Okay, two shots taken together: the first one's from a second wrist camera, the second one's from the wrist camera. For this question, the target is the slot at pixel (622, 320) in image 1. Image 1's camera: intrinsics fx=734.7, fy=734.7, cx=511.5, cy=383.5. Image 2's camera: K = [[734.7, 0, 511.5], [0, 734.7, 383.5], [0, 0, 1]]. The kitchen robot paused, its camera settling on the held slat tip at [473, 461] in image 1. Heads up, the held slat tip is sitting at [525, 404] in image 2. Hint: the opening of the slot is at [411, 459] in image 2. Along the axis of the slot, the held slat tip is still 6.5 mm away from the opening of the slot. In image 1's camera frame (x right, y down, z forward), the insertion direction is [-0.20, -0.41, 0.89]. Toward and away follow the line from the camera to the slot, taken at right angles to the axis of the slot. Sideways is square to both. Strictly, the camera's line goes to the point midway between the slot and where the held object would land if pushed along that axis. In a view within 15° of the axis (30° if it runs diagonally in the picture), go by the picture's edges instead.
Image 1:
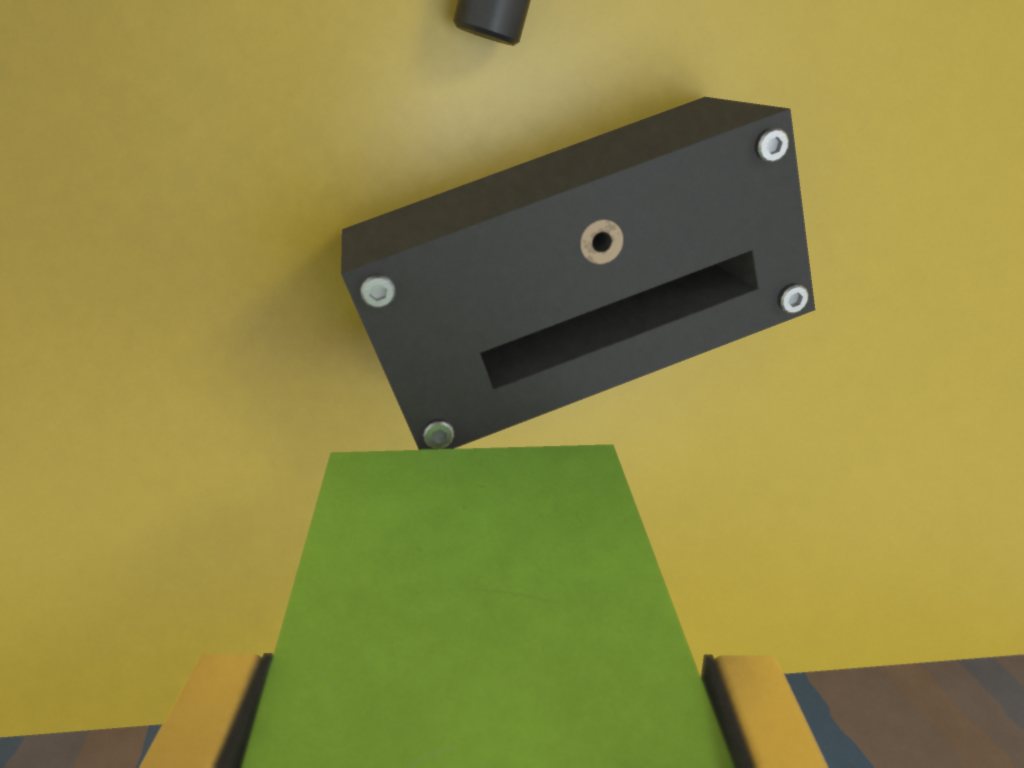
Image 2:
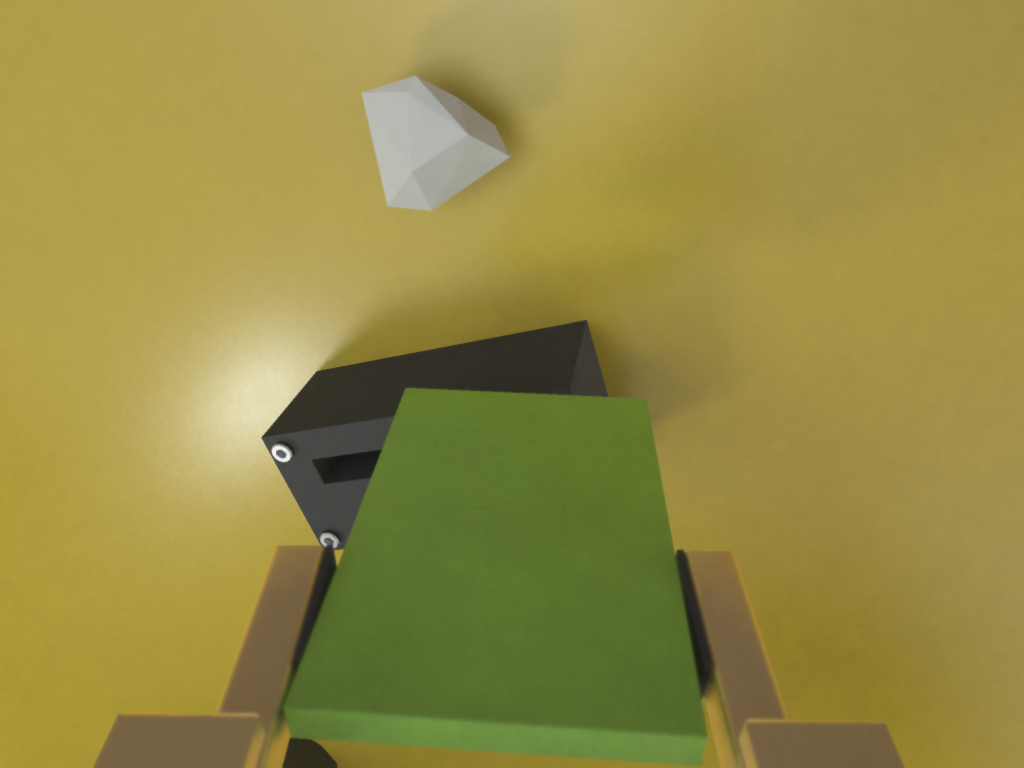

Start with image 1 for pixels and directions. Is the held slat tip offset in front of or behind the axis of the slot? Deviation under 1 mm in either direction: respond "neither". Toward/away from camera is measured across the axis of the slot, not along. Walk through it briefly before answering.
Image 1: tip at [473, 461], slot at [622, 320]
Image 2: tip at [525, 404], slot at [411, 459]
Let g be the gap along the axis, d the offset away from image 1's camera, and s the offset to the right in image 1
s ≈ -43.6 mm
In image 1 it looks -1.0 mm out along the axis: 0.47 g + 0.85 d + 0.25 s = -1.0
In image 2 it looks -25.3 mm out along the axis: 0.67 g - 0.44 d + 0.6 s = -25.3
Solving: g = 6.6 mm, d = 8.0 mm
Answer: behind
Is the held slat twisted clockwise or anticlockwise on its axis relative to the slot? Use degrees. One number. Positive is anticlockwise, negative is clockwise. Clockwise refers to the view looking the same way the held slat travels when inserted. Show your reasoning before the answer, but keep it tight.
Across its tip, its midline runs from [332, 465] to [612, 457]
Matched to the slot, that would run from [343, 501] to [608, 420]
So it's rolled about 18° clockwise
Answer: -18
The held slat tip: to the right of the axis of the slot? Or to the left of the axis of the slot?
left
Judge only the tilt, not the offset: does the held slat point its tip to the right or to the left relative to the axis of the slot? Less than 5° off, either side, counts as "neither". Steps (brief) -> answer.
Tip at [473, 461]
50 mm back along its center line: [481, 632]
If it were straight, that would be at [523, 620]
The difference has a component of 41.2 px to the left
At about 6.28 px/mm, that's 41.2 / 6.28 = 6.6 mm
Its tail end leans asin(6.6 / 50) = 8° that way, so its tip points to the right
Answer: right
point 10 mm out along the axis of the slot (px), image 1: [638, 336]
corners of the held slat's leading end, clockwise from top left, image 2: [405, 387], [646, 398], [643, 421], [407, 410]
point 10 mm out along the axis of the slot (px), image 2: [399, 480]
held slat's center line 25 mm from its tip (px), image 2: [519, 462]
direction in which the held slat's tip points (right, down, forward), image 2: [0.07, -0.50, 0.87]
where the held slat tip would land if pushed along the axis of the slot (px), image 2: [529, 391]
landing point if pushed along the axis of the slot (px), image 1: [469, 446]
